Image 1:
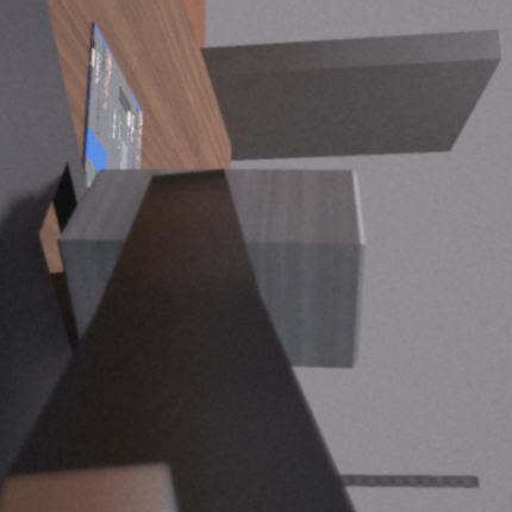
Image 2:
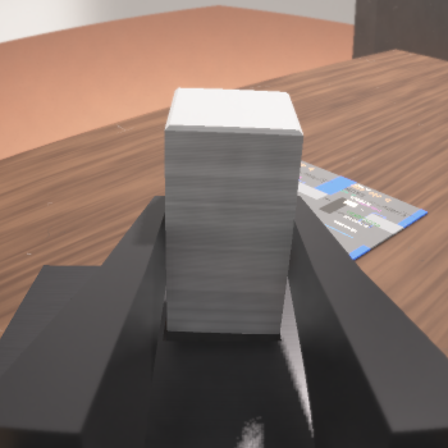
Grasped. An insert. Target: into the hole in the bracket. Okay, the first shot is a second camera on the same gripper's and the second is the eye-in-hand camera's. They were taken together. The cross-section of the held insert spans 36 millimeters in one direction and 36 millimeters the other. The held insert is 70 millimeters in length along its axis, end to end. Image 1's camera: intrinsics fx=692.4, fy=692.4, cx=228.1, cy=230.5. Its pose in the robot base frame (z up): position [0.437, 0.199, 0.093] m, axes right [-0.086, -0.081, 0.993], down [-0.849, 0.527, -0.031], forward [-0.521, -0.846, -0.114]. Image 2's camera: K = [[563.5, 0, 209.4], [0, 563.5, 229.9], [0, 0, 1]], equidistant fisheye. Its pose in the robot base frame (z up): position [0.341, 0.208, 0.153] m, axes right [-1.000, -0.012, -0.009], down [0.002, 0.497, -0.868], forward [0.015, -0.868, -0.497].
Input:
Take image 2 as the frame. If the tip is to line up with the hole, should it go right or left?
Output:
Left
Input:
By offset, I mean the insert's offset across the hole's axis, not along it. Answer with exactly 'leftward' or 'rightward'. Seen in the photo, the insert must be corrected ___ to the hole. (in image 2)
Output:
leftward
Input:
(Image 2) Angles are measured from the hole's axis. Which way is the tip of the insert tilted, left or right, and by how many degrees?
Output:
Left, 2.2 degrees
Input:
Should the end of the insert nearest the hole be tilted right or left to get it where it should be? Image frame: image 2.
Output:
right
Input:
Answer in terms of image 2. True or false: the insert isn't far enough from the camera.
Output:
True
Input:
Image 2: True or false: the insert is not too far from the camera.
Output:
True
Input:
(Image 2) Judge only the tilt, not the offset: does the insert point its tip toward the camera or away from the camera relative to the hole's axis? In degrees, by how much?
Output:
Away, 7.7°
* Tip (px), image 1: (88, 260)
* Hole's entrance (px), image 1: (70, 257)
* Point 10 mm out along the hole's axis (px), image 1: (108, 254)
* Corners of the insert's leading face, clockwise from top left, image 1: (95, 174), (112, 276), (80, 352), (56, 240)
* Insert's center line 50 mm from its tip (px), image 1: (278, 264)
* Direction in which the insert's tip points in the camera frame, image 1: [-0.99, -0.01, 0.11]
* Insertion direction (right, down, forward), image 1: [-1.00, 0.09, 0.02]
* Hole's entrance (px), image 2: (221, 310)
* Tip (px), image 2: (223, 301)
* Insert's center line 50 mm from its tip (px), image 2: (230, 169)
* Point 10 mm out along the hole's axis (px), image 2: (221, 285)
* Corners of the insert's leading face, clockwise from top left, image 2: (178, 271), (268, 274), (275, 334), (171, 331)
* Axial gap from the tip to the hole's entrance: 4.7 mm
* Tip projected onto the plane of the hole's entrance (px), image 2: (223, 312)
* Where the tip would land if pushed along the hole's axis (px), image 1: (70, 262)
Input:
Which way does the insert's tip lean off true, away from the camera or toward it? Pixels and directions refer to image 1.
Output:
Away
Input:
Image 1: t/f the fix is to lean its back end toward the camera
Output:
false
